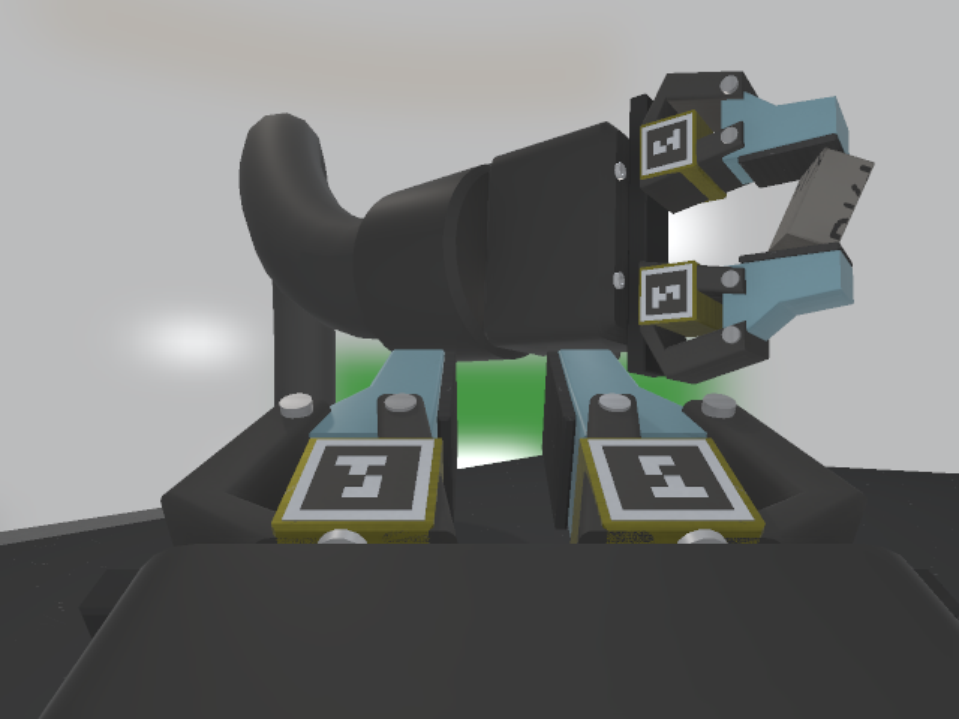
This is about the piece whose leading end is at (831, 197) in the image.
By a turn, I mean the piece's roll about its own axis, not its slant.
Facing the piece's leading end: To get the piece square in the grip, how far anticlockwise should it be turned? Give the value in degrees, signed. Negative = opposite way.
+23

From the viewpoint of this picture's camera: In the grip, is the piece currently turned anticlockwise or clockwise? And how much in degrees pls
23 deg clockwise

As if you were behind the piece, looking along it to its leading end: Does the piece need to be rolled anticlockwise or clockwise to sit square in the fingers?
clockwise

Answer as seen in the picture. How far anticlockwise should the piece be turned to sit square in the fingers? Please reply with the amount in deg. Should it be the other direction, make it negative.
+23
